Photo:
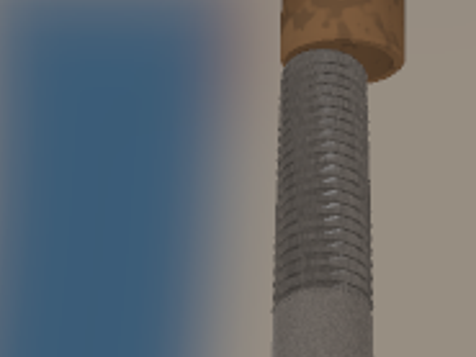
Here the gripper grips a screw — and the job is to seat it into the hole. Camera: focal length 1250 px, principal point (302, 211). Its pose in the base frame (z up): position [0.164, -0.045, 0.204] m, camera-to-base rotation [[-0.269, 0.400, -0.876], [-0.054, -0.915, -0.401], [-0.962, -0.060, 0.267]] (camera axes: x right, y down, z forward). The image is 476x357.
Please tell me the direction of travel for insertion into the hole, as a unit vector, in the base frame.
[-0.64, 0.76, 0.12]
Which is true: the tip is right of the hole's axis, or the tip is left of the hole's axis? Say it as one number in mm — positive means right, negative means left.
-2.1
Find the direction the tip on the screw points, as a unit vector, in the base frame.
[-0.86, 0.48, 0.20]
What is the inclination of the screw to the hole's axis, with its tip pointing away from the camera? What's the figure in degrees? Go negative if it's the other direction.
21
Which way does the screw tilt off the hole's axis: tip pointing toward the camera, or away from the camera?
Away
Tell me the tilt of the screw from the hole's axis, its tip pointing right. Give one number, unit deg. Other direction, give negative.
0
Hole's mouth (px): (342, 63)
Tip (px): (323, 77)
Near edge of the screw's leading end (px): (323, 47)
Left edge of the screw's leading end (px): (281, 77)
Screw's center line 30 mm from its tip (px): (322, 299)
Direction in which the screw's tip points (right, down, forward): [0.01, -0.79, 0.61]
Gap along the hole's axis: 1.8 mm
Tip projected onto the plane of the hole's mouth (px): (323, 63)
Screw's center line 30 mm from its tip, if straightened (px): (321, 339)
